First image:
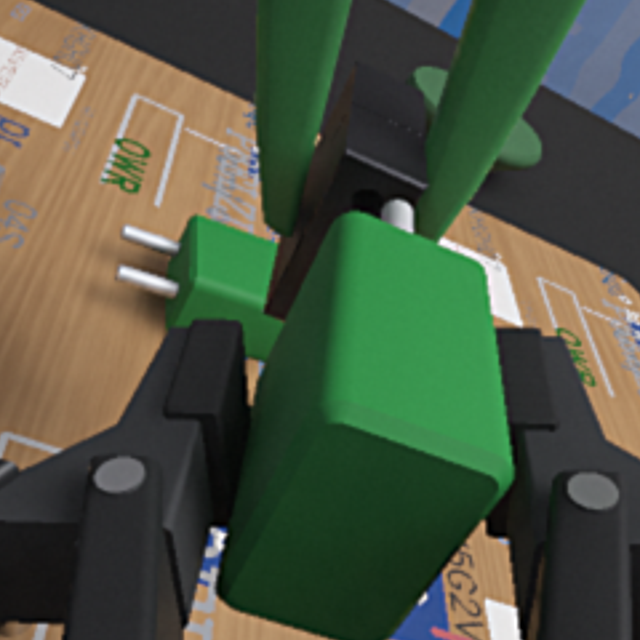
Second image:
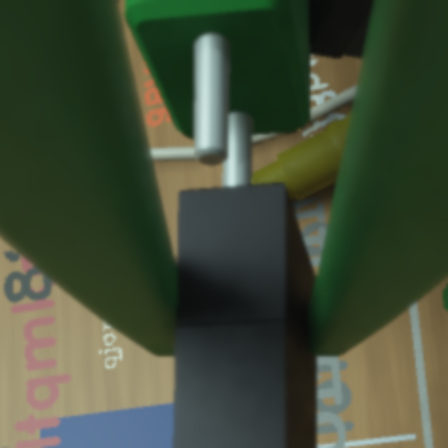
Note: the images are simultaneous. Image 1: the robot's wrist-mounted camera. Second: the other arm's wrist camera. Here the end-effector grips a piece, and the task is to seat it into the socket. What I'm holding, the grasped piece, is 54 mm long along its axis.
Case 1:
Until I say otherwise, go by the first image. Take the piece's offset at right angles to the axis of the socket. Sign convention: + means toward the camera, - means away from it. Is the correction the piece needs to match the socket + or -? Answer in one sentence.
The correction is -.
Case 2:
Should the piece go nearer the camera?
No
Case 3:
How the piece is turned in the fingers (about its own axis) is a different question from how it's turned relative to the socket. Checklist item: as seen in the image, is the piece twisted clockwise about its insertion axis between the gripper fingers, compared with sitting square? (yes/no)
Yes
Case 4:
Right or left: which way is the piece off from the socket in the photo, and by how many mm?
Right, 5 mm
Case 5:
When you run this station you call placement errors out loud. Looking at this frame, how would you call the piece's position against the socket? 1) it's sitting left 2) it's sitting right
2
